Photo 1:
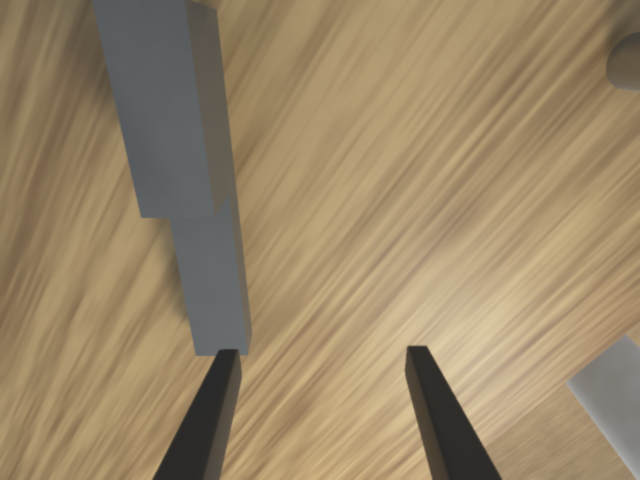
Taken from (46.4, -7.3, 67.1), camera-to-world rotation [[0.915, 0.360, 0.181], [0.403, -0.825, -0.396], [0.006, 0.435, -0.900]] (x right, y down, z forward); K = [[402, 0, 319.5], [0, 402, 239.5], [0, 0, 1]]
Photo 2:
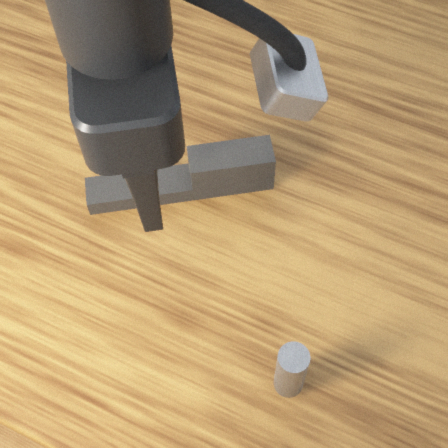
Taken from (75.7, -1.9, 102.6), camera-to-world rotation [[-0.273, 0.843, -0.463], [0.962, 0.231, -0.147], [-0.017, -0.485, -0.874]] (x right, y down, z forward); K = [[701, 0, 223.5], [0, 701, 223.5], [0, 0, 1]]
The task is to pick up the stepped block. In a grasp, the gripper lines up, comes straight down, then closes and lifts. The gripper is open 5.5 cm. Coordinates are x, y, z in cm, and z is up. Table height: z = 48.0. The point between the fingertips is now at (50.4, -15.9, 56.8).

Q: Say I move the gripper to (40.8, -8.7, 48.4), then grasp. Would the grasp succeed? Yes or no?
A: Yes

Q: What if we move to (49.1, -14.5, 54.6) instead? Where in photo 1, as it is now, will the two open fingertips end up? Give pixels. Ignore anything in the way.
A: (228, 283) and (381, 280)

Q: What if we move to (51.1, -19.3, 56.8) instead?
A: (228, 433) and (377, 431)

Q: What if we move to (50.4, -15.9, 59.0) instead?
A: (227, 417) and (421, 413)

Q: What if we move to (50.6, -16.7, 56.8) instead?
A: (238, 382) and (398, 379)
